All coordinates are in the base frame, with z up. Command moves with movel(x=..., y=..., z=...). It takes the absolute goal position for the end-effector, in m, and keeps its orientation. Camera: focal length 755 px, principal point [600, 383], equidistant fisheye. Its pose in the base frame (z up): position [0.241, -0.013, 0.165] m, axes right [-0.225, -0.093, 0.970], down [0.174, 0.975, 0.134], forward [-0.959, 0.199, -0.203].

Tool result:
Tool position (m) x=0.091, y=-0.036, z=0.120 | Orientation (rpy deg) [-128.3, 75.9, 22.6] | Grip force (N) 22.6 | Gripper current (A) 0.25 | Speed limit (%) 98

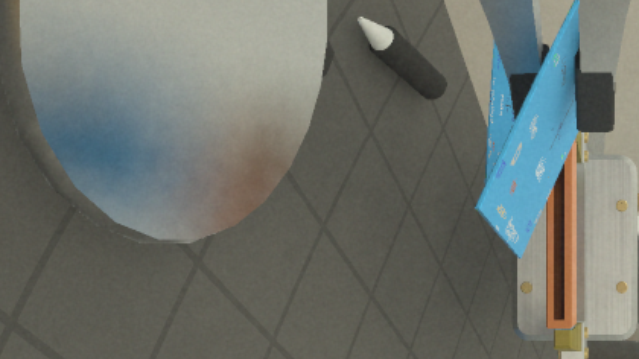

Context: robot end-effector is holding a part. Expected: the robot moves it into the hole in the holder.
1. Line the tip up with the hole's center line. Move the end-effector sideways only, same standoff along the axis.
movel(x=0.092, y=-0.022, z=0.121)

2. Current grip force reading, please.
22.6 N
